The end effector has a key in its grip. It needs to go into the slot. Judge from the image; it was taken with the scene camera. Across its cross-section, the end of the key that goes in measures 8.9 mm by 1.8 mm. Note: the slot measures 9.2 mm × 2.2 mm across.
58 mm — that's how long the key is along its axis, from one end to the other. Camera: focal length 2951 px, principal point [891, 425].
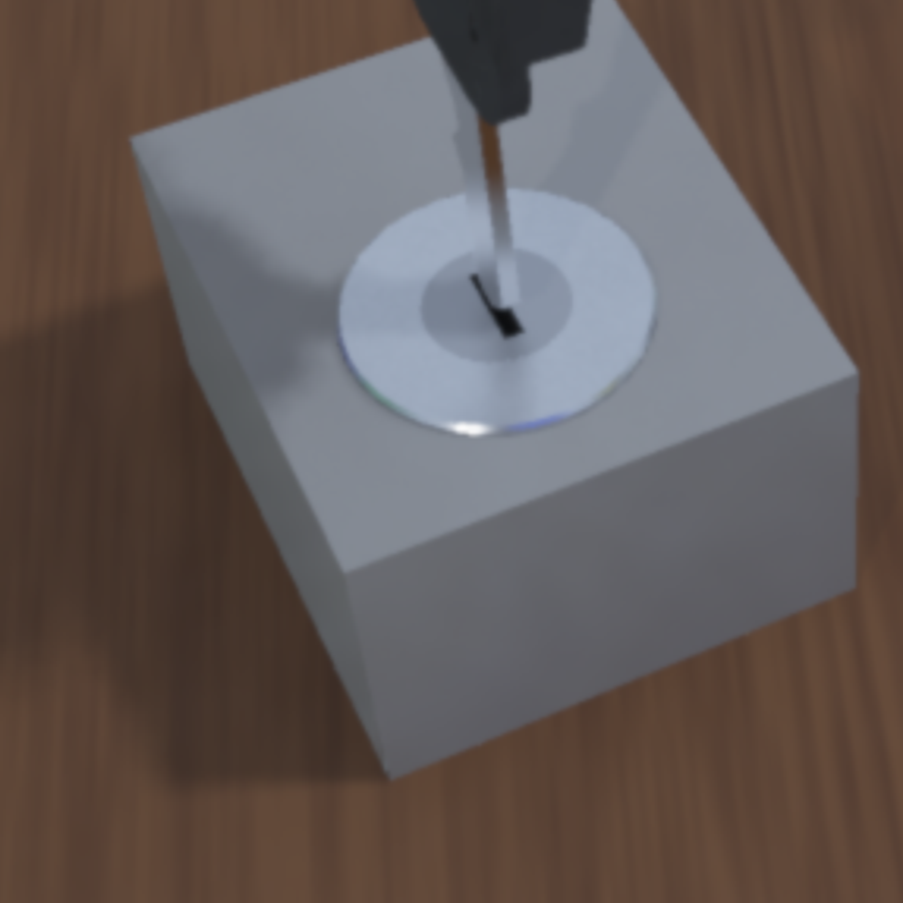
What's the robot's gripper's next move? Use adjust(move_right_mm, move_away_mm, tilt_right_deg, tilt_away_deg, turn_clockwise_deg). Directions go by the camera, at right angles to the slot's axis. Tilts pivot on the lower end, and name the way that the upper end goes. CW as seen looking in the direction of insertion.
adjust(-0.1, -0.1, 0, 0, 0)
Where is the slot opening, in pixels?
[496, 304]
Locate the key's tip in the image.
[496, 294]
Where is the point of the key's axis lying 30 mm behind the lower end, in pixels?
[466, 75]
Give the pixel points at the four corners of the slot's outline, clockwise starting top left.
[468, 276], [488, 268], [525, 332], [504, 340]
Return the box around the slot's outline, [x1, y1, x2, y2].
[468, 268, 525, 340]
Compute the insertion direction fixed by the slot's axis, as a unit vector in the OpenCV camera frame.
[-0.02, 0.62, 0.79]
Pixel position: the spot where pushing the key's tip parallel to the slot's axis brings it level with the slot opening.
[497, 303]
